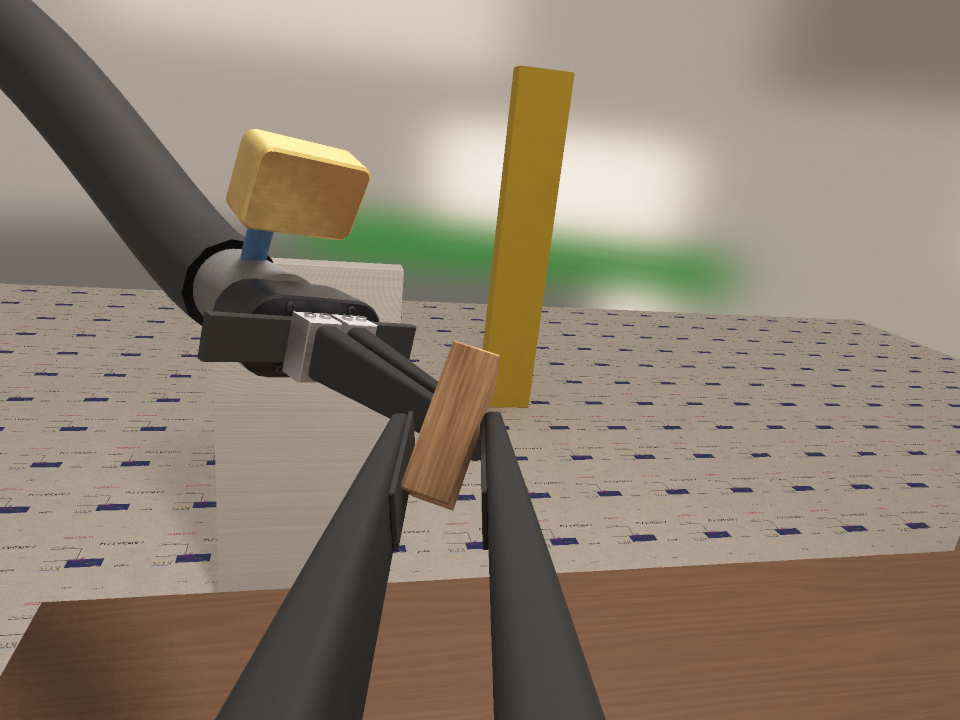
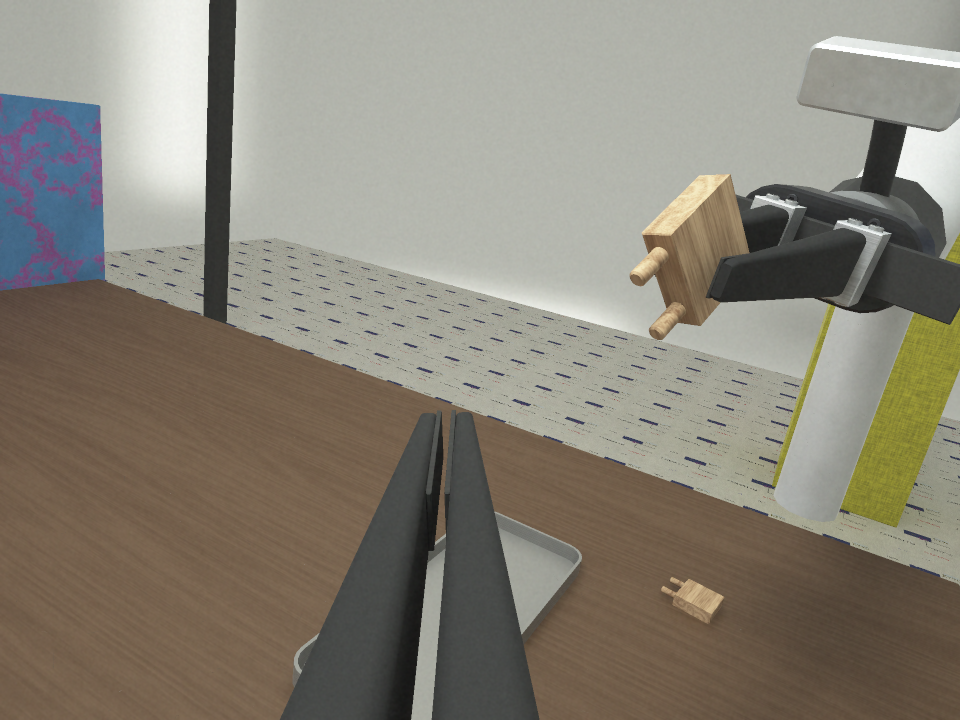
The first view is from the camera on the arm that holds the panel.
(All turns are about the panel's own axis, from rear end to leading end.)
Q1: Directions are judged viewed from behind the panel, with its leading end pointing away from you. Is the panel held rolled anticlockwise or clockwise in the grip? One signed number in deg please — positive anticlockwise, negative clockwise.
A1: -20

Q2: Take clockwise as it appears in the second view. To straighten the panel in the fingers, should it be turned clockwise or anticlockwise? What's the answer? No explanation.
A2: clockwise
